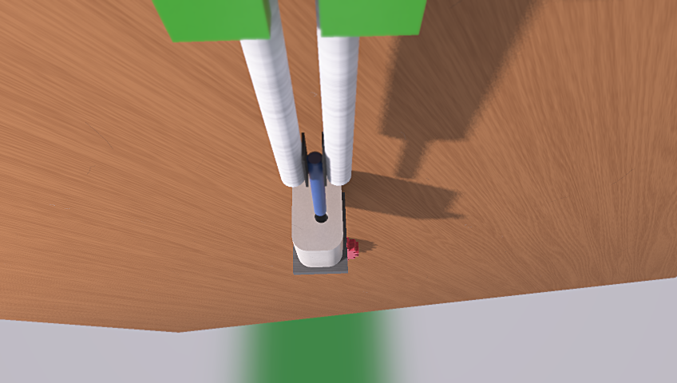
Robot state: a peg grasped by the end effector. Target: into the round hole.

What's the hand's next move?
It's lined up and straight, so push it straight in.

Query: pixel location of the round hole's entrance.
(321, 216)

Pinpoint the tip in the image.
(320, 210)

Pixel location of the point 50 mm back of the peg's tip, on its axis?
(315, 164)

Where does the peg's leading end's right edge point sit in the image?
(325, 209)

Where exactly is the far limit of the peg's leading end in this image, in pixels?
(319, 205)

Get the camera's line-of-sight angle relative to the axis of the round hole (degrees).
20°

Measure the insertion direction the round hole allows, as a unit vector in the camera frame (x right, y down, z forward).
[0.01, 0.40, 0.92]

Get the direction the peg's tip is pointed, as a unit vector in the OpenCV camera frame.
[0.01, 0.40, 0.92]

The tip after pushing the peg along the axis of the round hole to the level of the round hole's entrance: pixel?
(321, 216)

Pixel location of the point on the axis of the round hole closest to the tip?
(320, 210)
